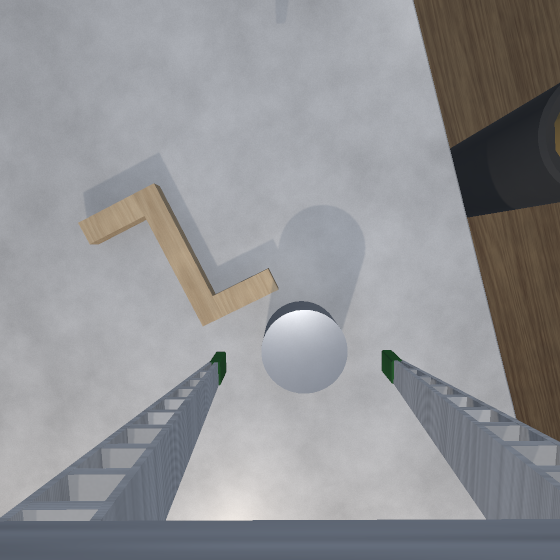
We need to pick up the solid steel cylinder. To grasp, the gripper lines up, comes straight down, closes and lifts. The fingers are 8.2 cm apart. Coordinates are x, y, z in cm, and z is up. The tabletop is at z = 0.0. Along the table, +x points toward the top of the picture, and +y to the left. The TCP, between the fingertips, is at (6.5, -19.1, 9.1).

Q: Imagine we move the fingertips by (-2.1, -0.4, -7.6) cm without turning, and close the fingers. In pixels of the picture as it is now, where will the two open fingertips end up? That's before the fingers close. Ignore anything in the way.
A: (249, 351) and (354, 350)

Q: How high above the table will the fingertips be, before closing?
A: 1.5 cm

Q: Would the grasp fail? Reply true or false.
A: false
